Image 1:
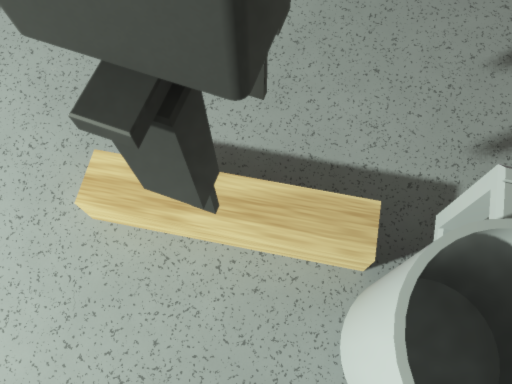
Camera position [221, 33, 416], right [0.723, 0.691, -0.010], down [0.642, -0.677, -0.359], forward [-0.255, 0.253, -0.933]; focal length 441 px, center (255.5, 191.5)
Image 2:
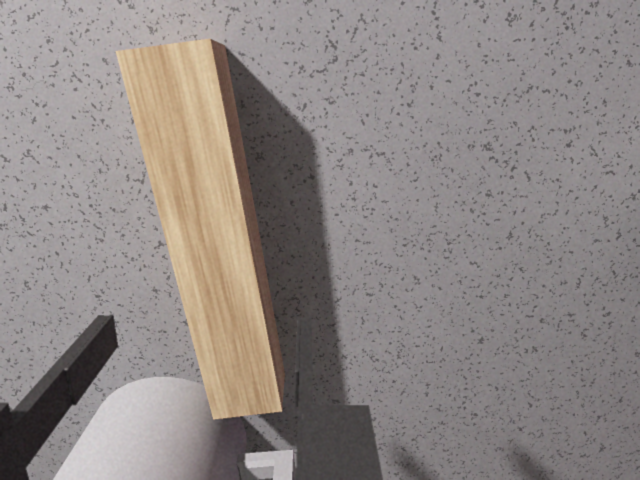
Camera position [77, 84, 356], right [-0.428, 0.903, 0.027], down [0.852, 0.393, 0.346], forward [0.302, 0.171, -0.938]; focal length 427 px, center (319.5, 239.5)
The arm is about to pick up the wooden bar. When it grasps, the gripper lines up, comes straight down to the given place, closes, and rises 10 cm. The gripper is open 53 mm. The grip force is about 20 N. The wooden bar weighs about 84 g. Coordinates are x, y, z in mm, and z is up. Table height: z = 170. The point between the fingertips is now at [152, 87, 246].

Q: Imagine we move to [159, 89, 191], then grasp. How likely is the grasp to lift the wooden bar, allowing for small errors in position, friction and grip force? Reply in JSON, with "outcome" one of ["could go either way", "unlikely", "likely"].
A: {"outcome": "likely"}

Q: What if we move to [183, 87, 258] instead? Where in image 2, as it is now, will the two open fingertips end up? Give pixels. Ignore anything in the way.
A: [69, 436] and [252, 436]

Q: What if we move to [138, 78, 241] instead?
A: [110, 271] and [291, 274]

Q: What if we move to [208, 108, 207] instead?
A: [167, 399] and [291, 400]

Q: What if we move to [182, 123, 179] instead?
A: [234, 329] and [345, 330]

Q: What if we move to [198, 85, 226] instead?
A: [100, 396] and [244, 397]

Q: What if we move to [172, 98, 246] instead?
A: [135, 394] and [304, 395]

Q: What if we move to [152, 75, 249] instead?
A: [70, 320] and [259, 323]
